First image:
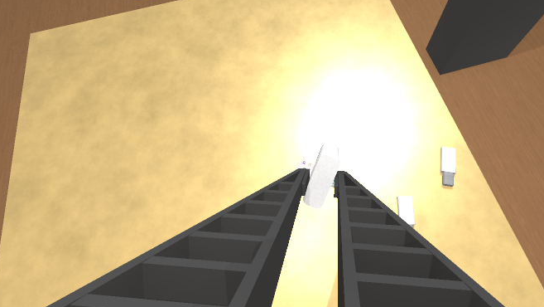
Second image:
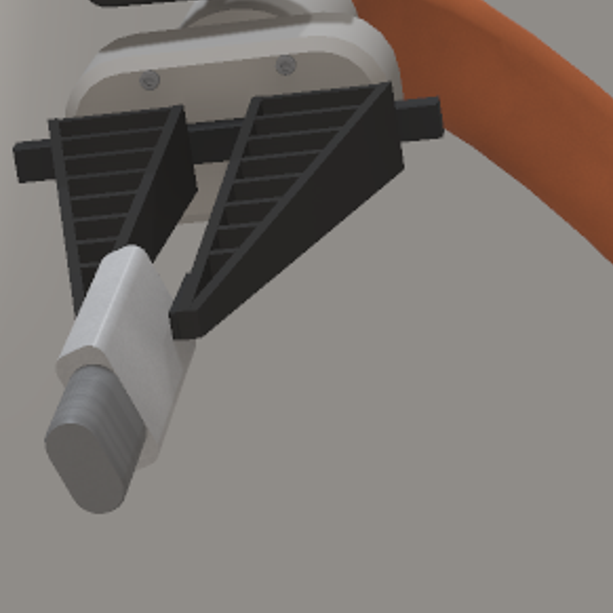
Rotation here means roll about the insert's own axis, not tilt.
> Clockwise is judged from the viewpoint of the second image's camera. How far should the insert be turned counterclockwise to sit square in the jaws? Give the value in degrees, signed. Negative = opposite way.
-20

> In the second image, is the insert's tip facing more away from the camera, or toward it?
toward
